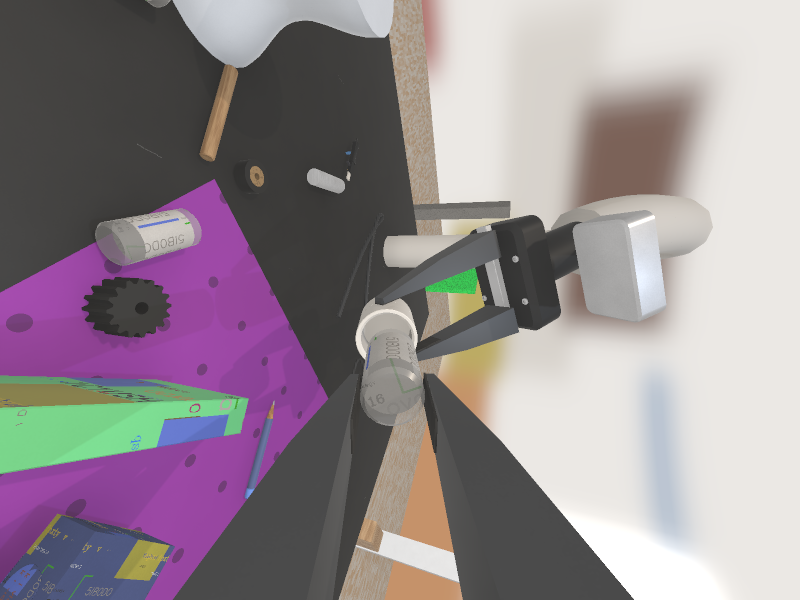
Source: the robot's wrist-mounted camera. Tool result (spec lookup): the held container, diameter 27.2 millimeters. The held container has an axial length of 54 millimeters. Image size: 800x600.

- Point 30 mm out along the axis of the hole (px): [386, 358]
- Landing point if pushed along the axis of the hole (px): [390, 337]
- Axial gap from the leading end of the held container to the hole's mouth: 21.7 mm
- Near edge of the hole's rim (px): [386, 314]
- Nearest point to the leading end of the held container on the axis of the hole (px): [386, 352]
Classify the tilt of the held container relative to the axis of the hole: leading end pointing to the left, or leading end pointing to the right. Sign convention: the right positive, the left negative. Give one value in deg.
-0.1
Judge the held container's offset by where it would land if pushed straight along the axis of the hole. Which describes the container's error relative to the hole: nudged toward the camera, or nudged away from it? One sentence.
It's nudged toward the camera.
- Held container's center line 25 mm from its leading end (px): [391, 369]
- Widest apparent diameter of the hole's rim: 51 px
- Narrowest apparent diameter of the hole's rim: 48 px
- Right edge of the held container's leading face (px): [411, 349]
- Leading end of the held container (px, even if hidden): [390, 350]
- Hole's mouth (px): [386, 339]
